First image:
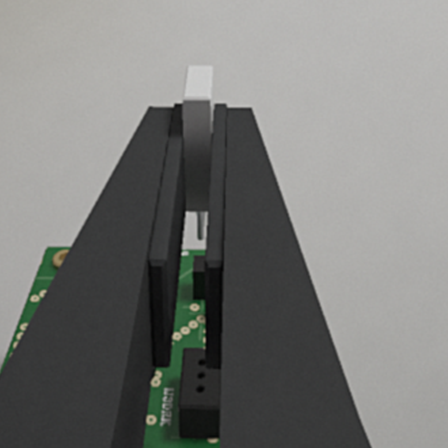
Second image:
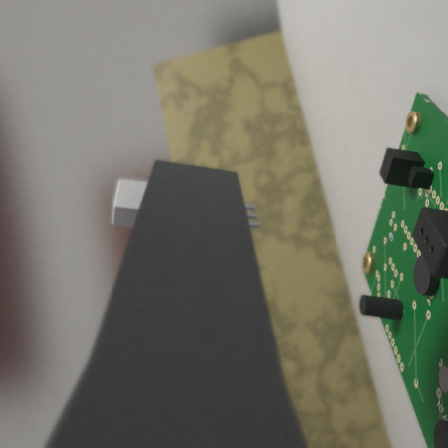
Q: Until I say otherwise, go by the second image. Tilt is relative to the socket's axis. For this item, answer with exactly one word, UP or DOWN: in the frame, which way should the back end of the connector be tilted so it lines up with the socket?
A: UP

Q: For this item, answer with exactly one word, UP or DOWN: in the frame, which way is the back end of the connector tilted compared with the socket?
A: DOWN

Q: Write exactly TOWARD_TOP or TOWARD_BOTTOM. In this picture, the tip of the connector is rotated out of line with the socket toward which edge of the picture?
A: TOWARD_TOP

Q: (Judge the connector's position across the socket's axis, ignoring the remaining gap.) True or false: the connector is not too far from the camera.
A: True

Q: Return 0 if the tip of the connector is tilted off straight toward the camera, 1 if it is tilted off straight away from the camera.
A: 1
